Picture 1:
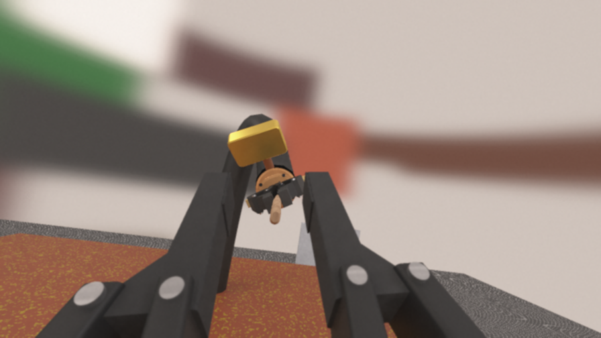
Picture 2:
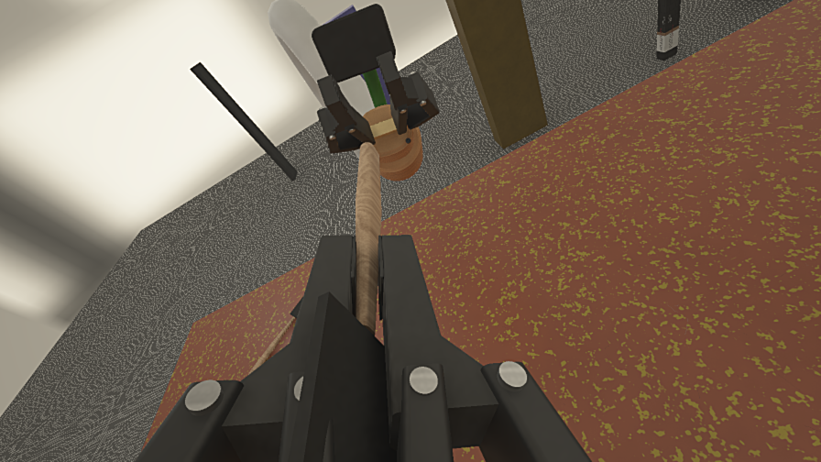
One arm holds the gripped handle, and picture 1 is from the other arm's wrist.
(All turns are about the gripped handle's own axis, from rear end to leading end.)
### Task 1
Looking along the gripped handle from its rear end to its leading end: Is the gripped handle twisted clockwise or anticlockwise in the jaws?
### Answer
Anticlockwise

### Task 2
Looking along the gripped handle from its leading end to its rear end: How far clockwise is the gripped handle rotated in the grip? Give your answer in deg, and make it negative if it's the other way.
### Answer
31.7

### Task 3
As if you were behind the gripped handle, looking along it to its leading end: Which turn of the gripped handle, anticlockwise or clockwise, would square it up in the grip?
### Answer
Clockwise

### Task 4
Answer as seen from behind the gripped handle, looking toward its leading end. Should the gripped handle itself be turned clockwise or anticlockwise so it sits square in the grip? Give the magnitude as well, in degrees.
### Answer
Clockwise, 31.7°
